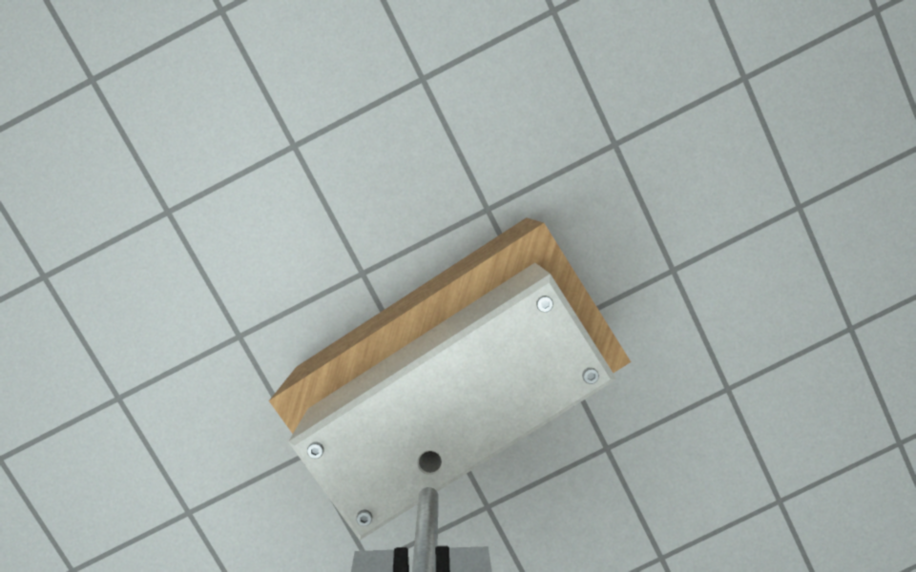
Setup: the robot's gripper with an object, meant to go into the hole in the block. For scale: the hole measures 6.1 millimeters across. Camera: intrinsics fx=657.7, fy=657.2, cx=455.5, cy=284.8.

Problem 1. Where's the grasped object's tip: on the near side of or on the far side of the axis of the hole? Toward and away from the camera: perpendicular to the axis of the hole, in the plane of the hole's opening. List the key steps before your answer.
Leading end at (428, 495), hole at (430, 462)
Gap along the axis ≈ 20.8 mm
Pushed straight in, it lands at (429, 459)
Its miss has a component of 2.7 px to the near side
Scale that way ≈ 3.56 px/mm
Offset = 2.7 / 3.56 = 0.8 mm
Answer: Near side

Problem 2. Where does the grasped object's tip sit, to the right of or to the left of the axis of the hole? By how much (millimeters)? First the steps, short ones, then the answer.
Leading end at (428, 495), hole at (430, 462)
Gap along the axis ≈ 20.8 mm
Pushed straight in, it lands at (429, 459)
Its miss has a component of 0.6 px left
Scale that way ≈ 3.74 px/mm
Offset = 0.6 / 3.74 = 0.2 mm
Answer: Left, 0.2 mm

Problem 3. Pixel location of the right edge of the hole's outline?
(441, 462)

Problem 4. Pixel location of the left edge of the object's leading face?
(421, 495)

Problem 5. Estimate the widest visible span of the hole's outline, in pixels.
23 px

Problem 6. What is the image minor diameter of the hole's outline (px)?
22 px

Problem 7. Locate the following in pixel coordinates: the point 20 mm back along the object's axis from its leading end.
(426, 540)

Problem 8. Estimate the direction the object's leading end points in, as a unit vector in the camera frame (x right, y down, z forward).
[-0.02, -0.14, 0.99]

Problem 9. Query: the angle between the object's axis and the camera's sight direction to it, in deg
26 degrees

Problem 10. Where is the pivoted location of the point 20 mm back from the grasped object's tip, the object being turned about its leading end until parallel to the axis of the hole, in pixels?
(427, 539)
